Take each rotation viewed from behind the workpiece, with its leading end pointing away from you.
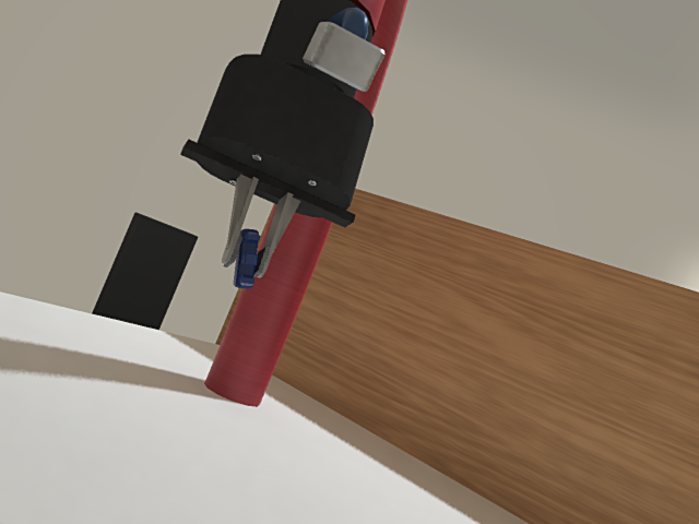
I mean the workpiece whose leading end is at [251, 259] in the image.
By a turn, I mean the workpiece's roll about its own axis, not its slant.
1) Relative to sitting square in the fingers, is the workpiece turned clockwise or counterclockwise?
clockwise
